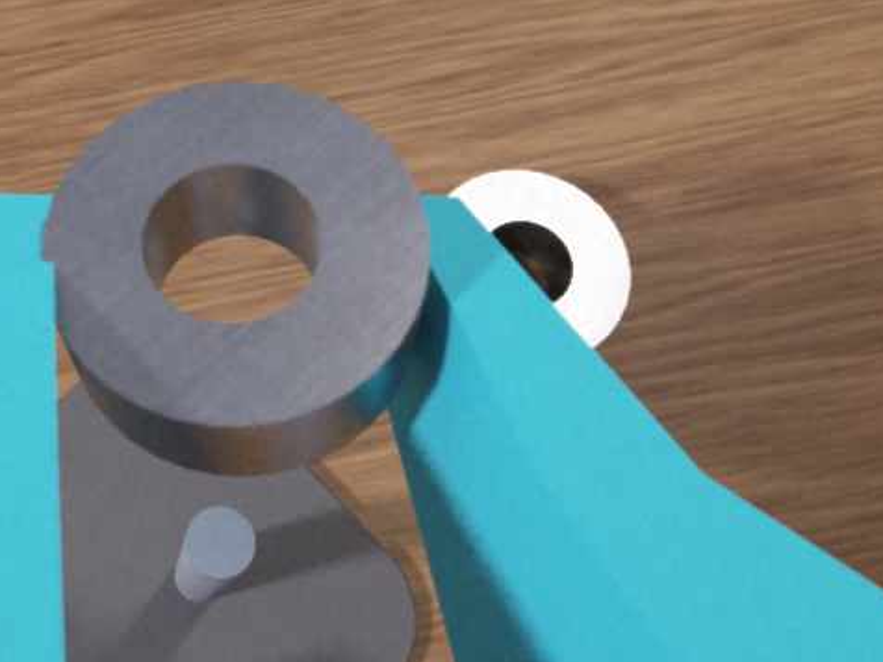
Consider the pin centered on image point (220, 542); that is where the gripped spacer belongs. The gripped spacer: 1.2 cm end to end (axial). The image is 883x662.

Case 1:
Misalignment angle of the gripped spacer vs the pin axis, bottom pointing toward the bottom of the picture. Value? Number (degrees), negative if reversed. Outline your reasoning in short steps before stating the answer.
Bottom at (238, 307)
10 mm back along its center line: (231, 253)
If it were straight, that would be at (247, 272)
The difference has a component of 19.8 px toward the top of the picture
At about 12.48 px/mm, that's 19.8 / 12.48 = 1.6 mm
Its back end leans asin(1.6 / 10) = 9° that way, so its bottom points toward the bottom of the picture
Answer: 9
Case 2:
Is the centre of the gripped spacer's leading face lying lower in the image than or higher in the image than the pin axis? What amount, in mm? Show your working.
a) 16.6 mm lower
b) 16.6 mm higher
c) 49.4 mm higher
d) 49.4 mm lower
Bottom at (238, 307), pin at (220, 542)
Gap along the axis ≈ 27.7 mm
Pushed straight on, it lands at (220, 377)
Its miss has a component of 164.6 px toward the top of the picture
Scale that way ≈ 9.9 px/mm
Offset = 164.6 / 9.9 = 16.6 mm
Answer: b
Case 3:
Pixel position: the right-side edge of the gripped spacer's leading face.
(416, 296)
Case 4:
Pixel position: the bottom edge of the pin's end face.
(222, 578)
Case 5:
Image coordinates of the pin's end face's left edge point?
(185, 542)
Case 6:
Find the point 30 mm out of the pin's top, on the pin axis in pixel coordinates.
(241, 507)
